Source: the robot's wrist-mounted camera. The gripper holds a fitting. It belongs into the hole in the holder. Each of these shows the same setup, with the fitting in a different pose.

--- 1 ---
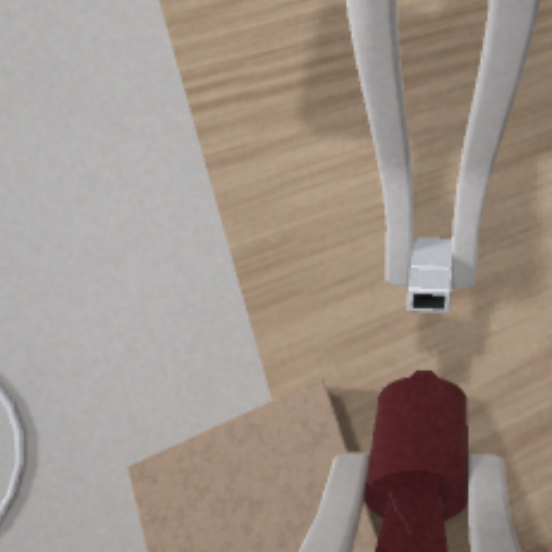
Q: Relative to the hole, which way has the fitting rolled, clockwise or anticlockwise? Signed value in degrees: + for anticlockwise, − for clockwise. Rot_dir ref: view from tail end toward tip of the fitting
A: 3
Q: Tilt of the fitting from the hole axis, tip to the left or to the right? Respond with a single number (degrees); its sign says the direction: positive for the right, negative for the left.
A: 0
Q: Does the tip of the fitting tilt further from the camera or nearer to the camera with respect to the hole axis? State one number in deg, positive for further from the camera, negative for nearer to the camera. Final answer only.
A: 0
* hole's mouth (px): (428, 301)

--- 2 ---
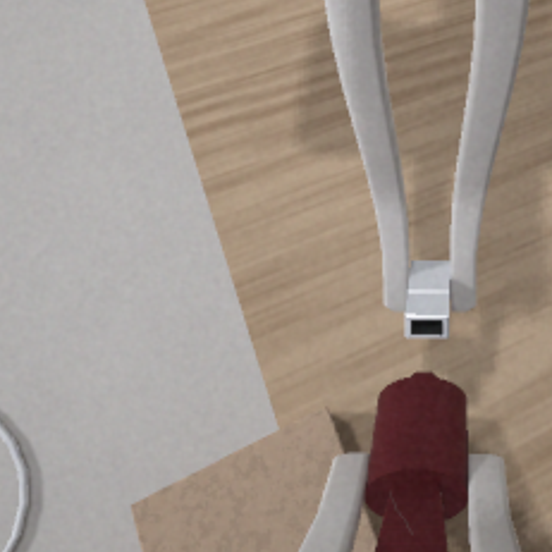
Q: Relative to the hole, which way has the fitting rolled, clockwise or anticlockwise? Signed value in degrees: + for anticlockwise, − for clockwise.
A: 0
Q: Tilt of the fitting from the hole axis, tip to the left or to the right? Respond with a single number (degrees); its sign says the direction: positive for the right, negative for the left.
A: 0
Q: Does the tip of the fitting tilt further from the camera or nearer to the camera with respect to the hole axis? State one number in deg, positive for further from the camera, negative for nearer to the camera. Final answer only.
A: 0
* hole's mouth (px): (427, 327)
